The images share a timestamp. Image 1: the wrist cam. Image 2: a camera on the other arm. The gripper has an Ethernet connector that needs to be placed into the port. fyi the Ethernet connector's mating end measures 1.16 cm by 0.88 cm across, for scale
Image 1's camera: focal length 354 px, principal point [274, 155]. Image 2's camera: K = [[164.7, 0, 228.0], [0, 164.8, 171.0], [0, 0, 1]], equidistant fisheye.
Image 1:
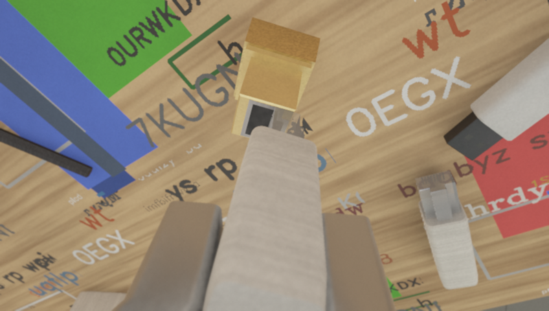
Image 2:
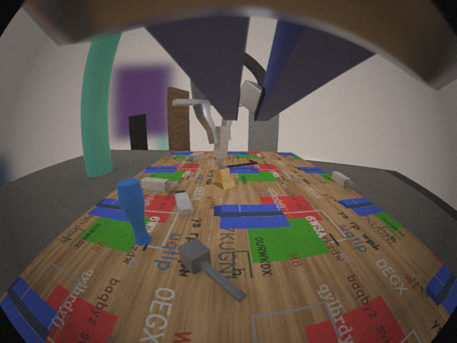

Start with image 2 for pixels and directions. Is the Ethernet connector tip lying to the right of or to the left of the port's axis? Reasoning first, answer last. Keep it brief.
Tip at [219, 167], port at [221, 168]
Gap along the axis ≈ 2.5 mm
Pushed straight in, it lands at [219, 169]
Its miss has a component of 2.1 px to the left
Scale that way ≈ 0.72 px/mm
Offset = 2.1 / 0.72 = 2.9 mm
So: left

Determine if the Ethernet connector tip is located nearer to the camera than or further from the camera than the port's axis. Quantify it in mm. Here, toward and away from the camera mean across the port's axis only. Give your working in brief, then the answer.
Image 2: tip at [219, 167], port at [221, 168]
Image 1: tip at [280, 129], port at [261, 123]
Let g be the gap along the axis, d the offset away from image 2's camera, and s the offset to the right in image 2
s ≈ -2.9 mm
In image 2 it looks 2.0 mm out along the axis: 1.0 g + 0.1 d = 2.0
In image 1 it looks 5.3 mm across the axis (right is positive): -0.62 d - 0.79 s = 5.3
Solving: g = 2.5 mm, d = -4.9 mm
So: nearer, 4.9 mm

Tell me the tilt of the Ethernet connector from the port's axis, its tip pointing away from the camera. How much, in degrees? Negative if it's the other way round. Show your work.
If it were straight, the Ethernet connector would be seen about 85° from end-on
It's seen about 68° from end-on
Its tail end leans 85 - 68 = 17° nearer to the camera, so its tip points further from the camera
So: 17

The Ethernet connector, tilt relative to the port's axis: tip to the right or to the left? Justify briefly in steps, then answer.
Tip at [219, 167]
50 mm back along its center line: [222, 131]
If it were straight, that would be at [213, 131]
The difference has a component of 8.1 px to the right
At about 0.76 px/mm, that's 8.1 / 0.76 = 10.7 mm
Its tail end leans asin(10.7 / 50) = 12° that way, so its tip points to the left
So: left

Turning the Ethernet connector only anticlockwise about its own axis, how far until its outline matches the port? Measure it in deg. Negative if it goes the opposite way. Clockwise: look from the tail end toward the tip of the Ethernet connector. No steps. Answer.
1

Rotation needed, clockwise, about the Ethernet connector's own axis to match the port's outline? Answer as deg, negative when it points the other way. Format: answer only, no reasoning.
-1
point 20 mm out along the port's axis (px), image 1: [246, 183]
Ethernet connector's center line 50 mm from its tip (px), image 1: [263, 287]
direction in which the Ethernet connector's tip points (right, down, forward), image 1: [0.06, -0.50, 0.86]
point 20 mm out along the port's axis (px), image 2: [219, 154]
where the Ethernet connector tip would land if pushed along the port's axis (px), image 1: [282, 122]
